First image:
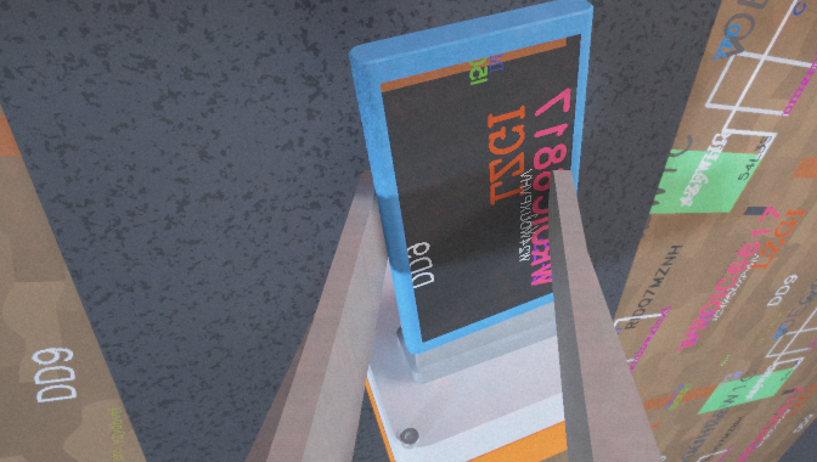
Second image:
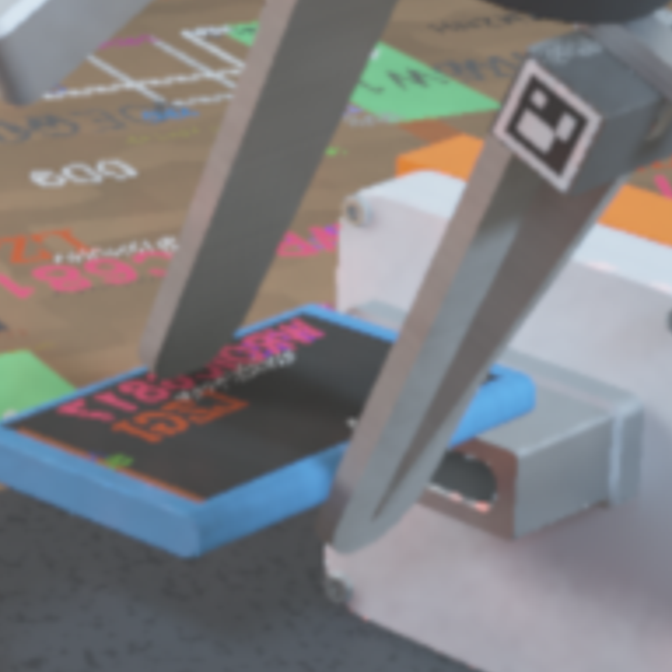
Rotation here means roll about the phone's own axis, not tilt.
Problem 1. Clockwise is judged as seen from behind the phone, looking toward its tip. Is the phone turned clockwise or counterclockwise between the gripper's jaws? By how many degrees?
counterclockwise, 25°
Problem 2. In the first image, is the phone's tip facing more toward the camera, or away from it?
away
